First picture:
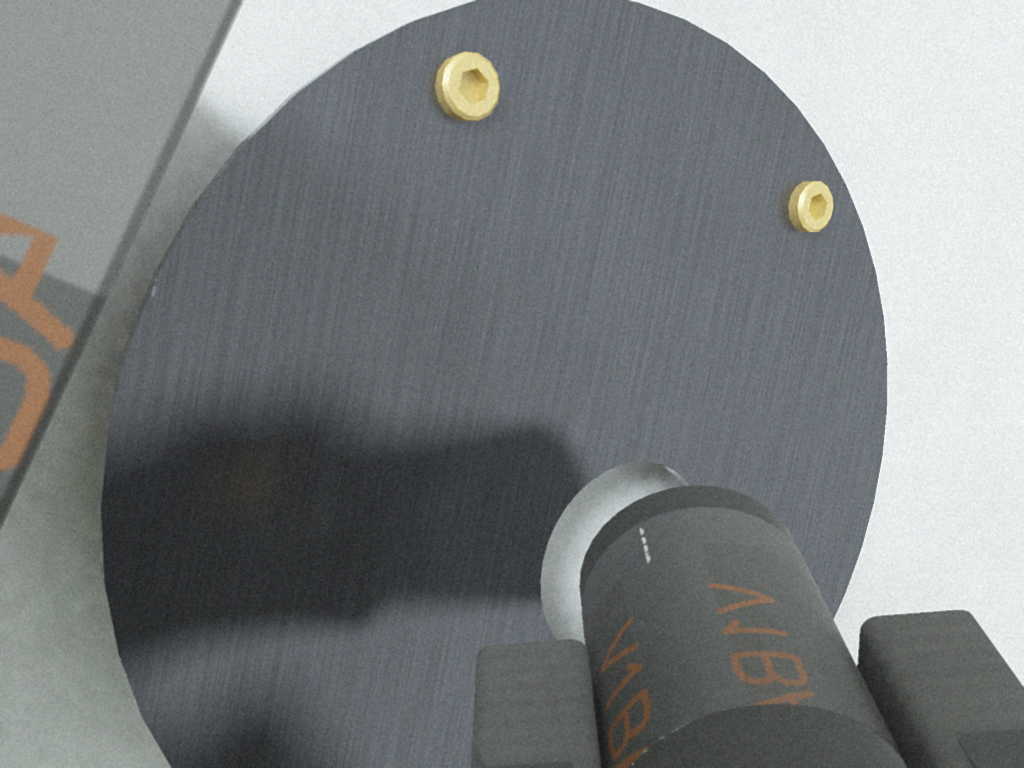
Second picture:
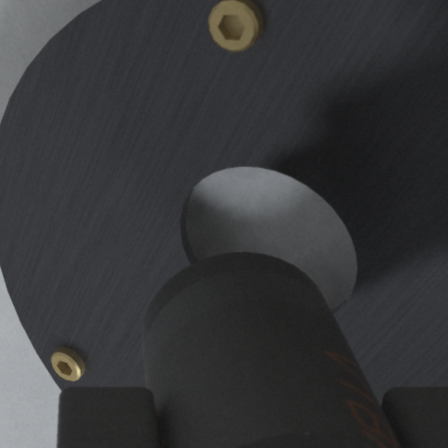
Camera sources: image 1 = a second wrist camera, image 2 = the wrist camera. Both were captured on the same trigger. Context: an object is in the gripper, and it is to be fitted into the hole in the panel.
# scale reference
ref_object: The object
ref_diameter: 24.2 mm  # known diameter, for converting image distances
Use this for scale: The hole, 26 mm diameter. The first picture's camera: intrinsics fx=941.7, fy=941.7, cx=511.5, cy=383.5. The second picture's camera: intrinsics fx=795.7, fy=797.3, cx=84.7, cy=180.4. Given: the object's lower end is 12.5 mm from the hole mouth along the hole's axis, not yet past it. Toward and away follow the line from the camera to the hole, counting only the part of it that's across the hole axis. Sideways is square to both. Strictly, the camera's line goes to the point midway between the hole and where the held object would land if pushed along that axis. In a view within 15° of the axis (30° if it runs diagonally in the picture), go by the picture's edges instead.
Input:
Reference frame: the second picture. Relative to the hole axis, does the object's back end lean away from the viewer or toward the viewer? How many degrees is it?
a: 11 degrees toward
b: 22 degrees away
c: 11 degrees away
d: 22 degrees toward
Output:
d
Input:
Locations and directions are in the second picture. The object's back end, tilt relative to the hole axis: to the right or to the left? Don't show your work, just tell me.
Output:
Right
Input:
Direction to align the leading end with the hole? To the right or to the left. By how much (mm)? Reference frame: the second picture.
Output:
2.5 mm left
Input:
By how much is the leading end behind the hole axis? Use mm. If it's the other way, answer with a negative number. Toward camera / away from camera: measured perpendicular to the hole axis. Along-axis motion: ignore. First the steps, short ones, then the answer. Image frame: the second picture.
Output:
The second picture: leading end at (232, 325), hole at (263, 249)
The first picture: leading end at (686, 570), hole at (627, 563)
Let g be the gap along the axis, d the offset away from the second picture's camera, and s the offset to the right in the second picture
s ≈ 2.5 mm
In the second picture it looks 10.4 mm out along the axis: 0.64 g + 0.76 d - 0.01 s = 10.4
In the first picture it looks 6.1 mm out along the axis: 0.69 g - 0.23 d - 0.69 s = 6.1
Solving: g = 12.4 mm, d = 3.3 mm
So: 3.3
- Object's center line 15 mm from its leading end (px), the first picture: (712, 660)
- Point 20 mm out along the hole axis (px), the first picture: (745, 623)
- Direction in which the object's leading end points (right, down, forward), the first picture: [0.00, -0.40, 0.92]
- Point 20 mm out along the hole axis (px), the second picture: (201, 334)
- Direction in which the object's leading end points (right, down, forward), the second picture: [0.00, -0.40, 0.92]
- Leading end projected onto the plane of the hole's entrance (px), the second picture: (268, 274)
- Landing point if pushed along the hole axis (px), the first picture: (617, 537)
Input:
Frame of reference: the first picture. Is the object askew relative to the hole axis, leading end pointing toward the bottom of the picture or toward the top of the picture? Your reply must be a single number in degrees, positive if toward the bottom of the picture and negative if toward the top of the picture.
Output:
-27
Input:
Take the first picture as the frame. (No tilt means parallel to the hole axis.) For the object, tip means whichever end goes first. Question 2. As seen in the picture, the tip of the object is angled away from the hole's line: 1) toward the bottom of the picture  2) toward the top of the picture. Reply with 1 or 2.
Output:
2
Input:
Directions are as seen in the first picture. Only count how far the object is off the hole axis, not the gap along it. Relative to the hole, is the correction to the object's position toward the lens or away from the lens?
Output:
Away from the lens
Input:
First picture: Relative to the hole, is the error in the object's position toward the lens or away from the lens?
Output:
Toward the lens
